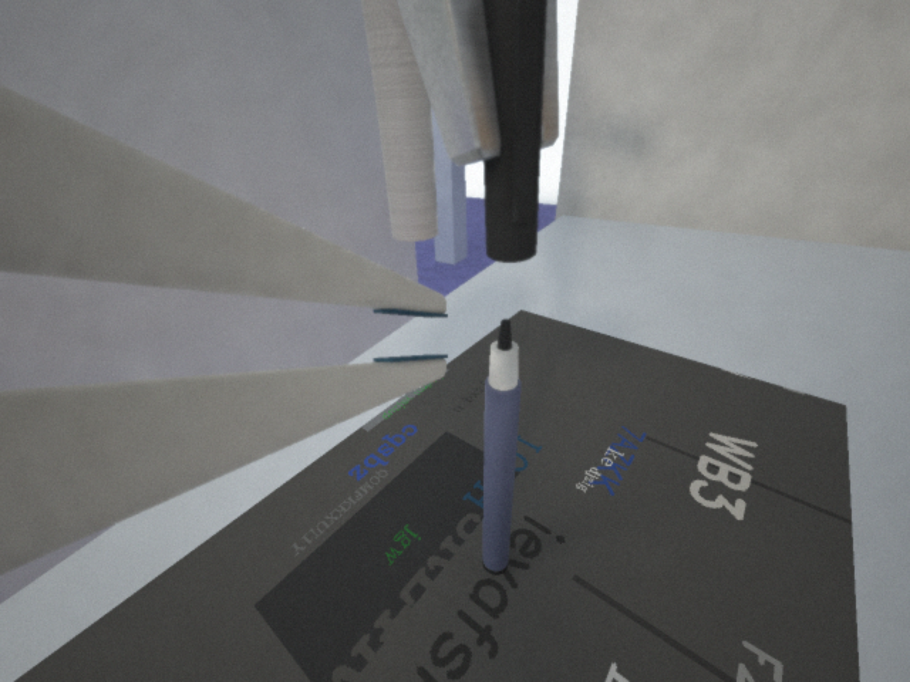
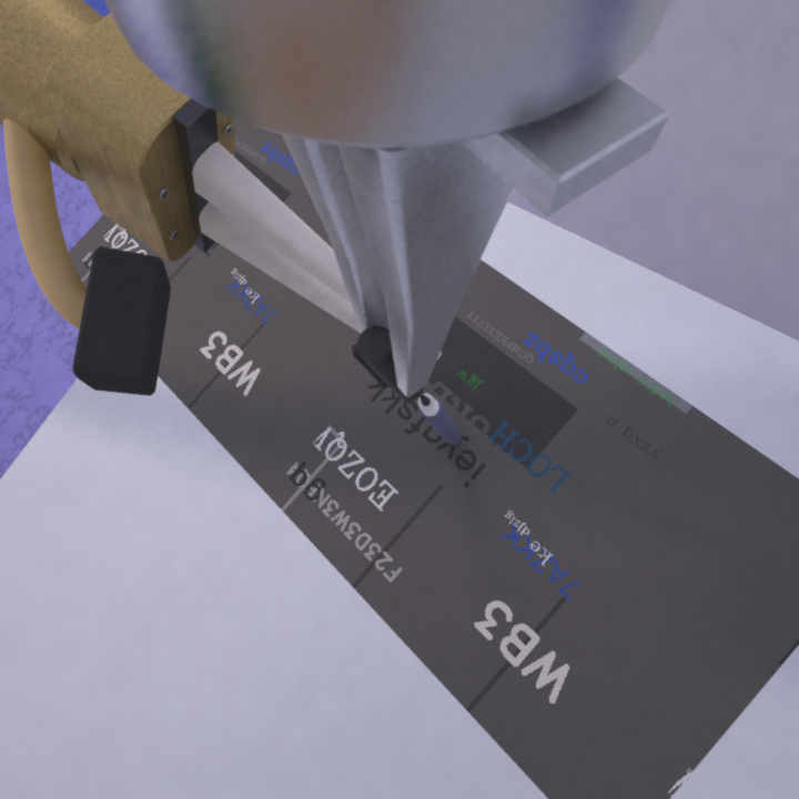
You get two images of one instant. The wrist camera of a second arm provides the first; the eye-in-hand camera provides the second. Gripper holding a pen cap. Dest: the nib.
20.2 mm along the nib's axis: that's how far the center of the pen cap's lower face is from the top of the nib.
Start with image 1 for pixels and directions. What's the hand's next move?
Swing the pen cap's back end 2° to the right and 3° away from the viewer, pivoting on its bottom. Move the pen cap 0.6 mm to the left and 1.7 mm away from the viewer. Then slide it straight on.
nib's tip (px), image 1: (505, 321)
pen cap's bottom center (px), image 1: (511, 253)
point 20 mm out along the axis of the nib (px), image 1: (508, 251)
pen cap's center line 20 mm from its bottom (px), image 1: (511, 166)
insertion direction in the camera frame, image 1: [0.04, 0.85, 0.53]
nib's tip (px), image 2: (422, 397)
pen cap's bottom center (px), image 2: (410, 387)
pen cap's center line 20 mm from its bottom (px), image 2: (397, 371)
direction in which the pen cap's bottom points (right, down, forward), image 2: [0.26, 0.28, 0.92]
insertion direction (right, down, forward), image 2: [0.22, 0.23, 0.95]
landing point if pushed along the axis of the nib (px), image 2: (418, 398)
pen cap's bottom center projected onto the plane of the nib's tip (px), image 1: (507, 324)
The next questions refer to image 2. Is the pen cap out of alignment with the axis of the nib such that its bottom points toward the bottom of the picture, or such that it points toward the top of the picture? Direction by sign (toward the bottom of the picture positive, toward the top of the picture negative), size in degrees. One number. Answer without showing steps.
3
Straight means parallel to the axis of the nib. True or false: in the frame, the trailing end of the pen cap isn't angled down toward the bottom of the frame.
True
